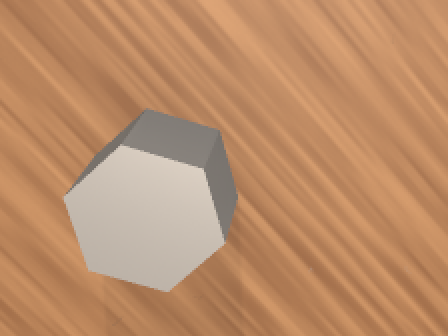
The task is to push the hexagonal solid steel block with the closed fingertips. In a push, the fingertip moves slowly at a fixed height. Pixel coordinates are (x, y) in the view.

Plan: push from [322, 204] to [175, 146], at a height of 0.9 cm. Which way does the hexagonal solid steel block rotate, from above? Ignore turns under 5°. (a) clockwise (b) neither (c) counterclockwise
c
